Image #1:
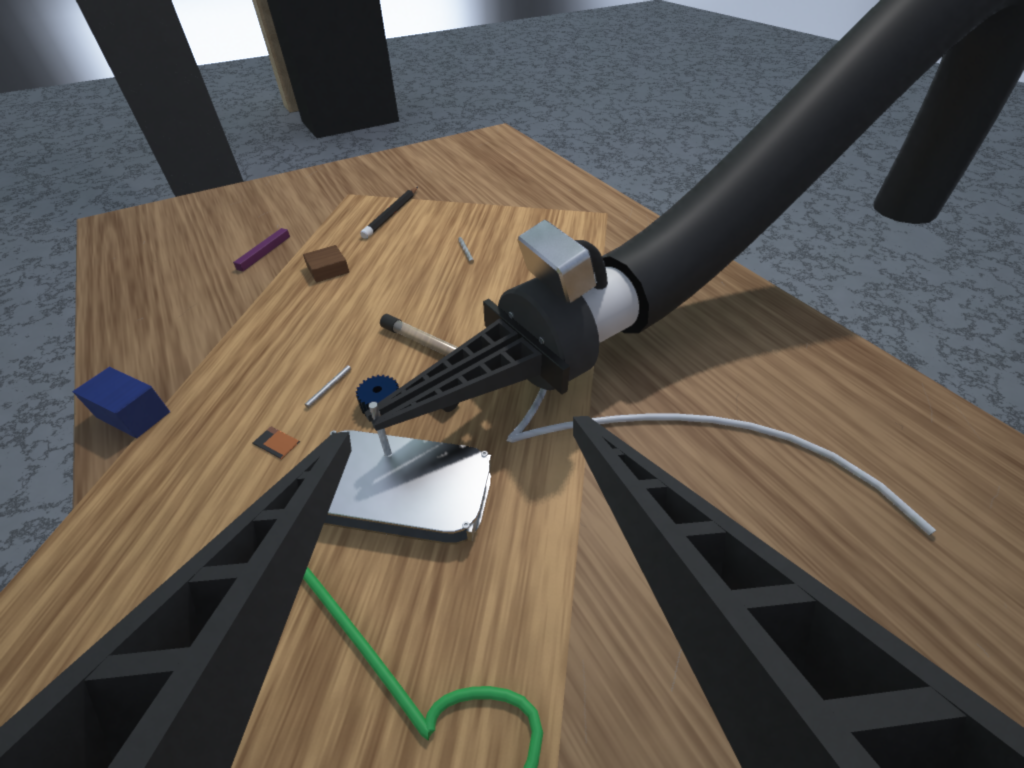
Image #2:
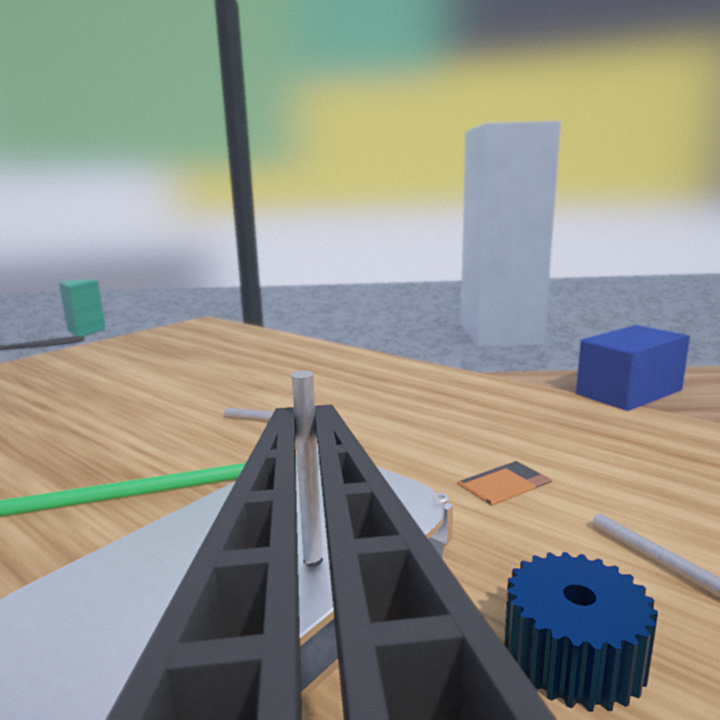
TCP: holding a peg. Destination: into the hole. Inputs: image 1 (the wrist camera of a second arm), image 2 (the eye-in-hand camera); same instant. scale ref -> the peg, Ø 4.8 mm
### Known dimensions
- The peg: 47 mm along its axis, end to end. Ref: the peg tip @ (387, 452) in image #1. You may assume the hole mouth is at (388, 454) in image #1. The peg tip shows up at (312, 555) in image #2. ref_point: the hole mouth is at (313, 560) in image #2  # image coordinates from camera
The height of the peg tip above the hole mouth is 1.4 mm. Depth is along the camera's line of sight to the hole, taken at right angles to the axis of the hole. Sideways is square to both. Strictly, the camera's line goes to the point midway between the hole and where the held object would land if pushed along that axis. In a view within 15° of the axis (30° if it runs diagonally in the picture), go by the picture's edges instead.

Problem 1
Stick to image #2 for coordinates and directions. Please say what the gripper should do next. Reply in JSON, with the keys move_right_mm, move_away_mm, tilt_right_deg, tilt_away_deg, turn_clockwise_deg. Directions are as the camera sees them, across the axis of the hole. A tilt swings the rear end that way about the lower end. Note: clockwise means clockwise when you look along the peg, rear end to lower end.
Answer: {"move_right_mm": 0.0, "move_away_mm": 0.1, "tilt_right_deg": 0, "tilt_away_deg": 0, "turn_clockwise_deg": 0}
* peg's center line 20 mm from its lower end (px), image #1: (382, 433)
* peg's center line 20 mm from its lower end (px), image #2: (308, 483)
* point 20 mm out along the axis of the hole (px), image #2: (308, 488)
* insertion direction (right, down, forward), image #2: [0.03, 0.95, 0.30]
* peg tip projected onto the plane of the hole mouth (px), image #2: (313, 560)
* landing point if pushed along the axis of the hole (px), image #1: (388, 454)
